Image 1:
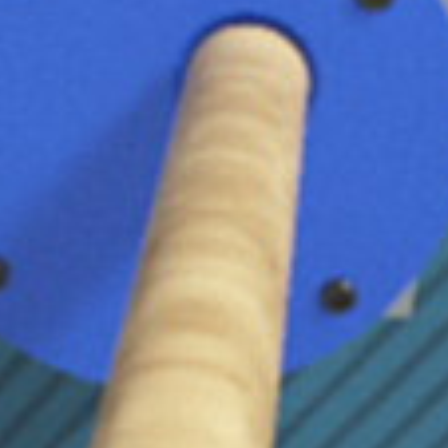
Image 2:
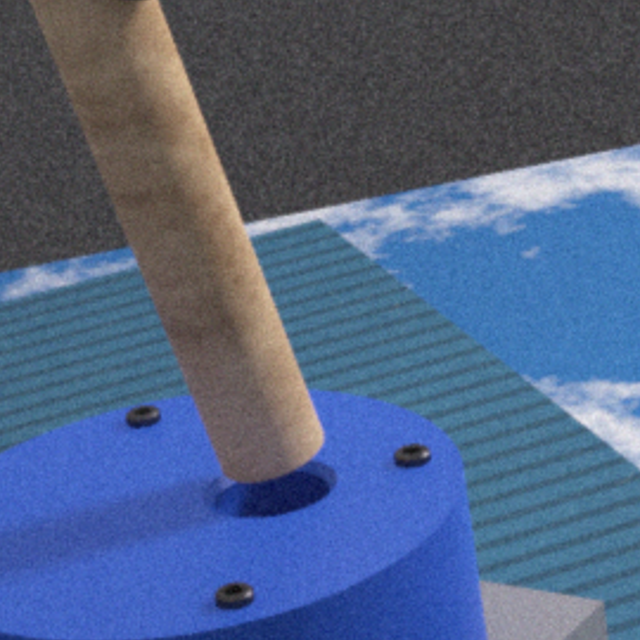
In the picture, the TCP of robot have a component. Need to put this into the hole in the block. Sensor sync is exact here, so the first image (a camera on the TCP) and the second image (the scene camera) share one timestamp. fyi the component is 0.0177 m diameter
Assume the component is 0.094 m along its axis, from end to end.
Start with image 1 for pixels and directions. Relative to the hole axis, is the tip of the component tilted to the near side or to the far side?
near side
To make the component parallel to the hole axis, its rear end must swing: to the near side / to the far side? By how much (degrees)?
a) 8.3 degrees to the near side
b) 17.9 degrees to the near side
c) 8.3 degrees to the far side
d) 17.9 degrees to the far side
a
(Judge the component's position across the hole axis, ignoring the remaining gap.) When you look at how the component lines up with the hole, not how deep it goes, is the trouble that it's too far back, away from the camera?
No
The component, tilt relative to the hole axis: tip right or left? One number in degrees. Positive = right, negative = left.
7.4
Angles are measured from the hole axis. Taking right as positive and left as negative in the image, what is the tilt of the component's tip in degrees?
7.4°
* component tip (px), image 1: (247, 80)
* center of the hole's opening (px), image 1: (245, 82)
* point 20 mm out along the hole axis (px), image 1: (249, 130)
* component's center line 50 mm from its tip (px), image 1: (210, 284)
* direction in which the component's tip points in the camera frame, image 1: [0.11, -0.48, 0.87]
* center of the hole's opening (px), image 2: (270, 487)
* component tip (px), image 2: (272, 451)
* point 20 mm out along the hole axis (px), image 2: (251, 376)
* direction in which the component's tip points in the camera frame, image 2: [0.28, 0.81, 0.52]
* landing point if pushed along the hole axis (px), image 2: (277, 481)
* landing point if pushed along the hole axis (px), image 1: (246, 68)
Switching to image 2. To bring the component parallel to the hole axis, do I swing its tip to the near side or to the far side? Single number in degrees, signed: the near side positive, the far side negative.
3.7
